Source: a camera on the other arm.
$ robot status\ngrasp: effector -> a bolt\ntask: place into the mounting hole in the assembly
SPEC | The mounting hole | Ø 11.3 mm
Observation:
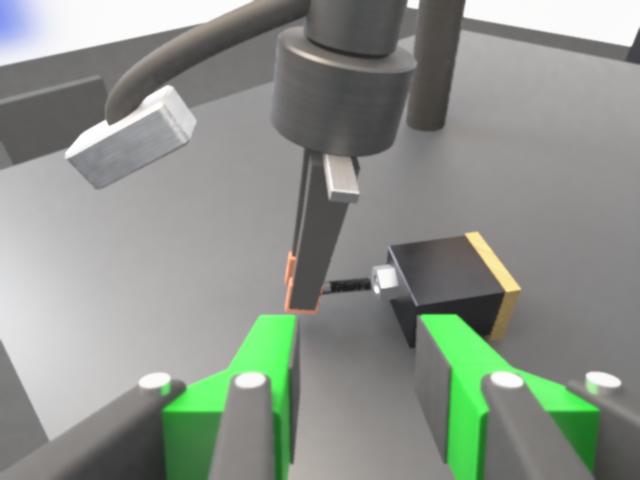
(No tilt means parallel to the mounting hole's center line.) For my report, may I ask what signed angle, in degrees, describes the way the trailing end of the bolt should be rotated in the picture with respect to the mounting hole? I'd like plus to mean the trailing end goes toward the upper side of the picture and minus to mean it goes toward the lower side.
-3°
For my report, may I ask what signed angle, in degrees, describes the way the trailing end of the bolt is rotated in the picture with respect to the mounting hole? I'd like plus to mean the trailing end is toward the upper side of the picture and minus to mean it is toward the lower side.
+3°
